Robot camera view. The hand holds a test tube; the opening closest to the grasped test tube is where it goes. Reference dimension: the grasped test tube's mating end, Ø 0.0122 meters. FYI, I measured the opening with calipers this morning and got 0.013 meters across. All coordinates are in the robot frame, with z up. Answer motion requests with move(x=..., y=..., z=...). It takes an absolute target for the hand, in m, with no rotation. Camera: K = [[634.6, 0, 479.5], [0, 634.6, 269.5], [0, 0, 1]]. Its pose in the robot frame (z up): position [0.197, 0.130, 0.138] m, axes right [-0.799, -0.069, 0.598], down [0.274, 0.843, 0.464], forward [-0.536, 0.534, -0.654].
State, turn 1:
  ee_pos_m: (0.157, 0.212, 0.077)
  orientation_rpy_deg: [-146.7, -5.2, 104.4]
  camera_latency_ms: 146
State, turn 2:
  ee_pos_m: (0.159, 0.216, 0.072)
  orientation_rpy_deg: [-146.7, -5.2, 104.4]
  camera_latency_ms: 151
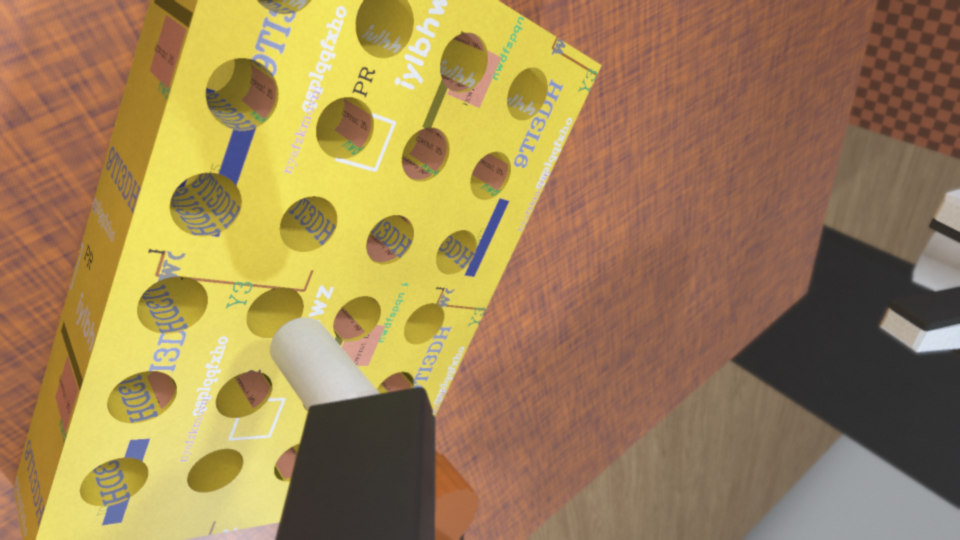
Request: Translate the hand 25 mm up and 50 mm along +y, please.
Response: move(x=0.159, y=0.266, z=0.097)
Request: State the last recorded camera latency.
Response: 151 ms
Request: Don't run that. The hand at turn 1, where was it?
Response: (0.157, 0.212, 0.077)
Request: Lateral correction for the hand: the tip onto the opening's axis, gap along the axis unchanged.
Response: move(x=0.159, y=0.216, z=0.072)
